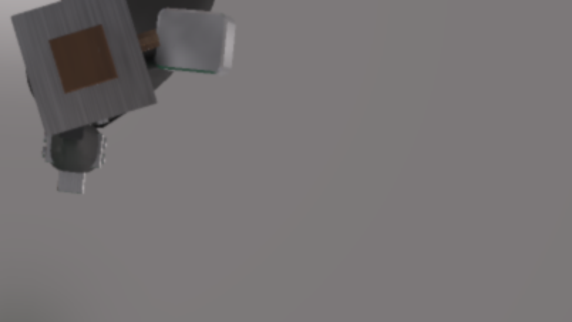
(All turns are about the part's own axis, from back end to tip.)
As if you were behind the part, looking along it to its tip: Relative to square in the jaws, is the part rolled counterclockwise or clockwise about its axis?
clockwise
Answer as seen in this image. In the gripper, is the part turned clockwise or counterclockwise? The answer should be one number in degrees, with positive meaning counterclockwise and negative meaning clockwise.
+23
